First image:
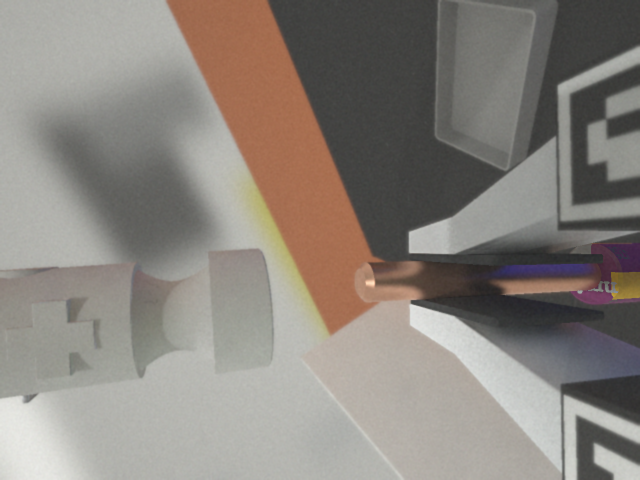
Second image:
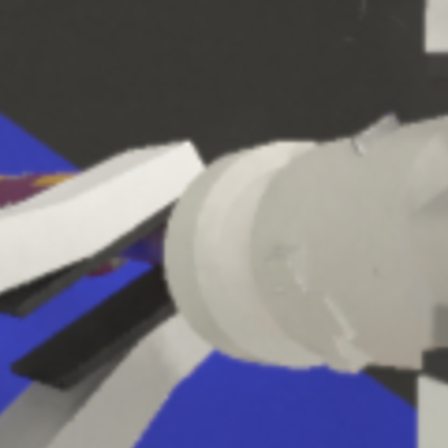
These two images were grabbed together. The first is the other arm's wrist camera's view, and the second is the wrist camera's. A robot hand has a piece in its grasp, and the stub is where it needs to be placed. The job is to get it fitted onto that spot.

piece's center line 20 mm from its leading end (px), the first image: [130, 320]
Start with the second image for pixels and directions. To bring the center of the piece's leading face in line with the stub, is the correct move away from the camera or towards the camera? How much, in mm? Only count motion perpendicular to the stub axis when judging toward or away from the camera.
6 mm away
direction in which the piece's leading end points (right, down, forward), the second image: [-0.30, 0.16, 0.94]
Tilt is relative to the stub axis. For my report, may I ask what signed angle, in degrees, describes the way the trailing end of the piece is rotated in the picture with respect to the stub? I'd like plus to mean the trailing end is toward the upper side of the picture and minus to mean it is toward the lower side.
+4°
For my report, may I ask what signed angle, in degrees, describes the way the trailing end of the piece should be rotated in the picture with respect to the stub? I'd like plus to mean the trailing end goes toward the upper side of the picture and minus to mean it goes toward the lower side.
-4°
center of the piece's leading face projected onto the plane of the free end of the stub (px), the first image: [371, 300]
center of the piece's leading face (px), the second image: [263, 254]
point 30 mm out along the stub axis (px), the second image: [370, 258]
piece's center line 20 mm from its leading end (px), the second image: [358, 249]
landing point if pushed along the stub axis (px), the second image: [193, 245]
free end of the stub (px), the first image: [359, 282]
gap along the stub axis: 20 mm
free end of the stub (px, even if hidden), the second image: [244, 243]
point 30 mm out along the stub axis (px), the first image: [196, 288]
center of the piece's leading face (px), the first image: [263, 306]
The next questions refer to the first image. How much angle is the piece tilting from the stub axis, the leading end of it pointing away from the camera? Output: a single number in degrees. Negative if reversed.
-3
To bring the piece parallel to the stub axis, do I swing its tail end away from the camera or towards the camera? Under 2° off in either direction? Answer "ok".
towards
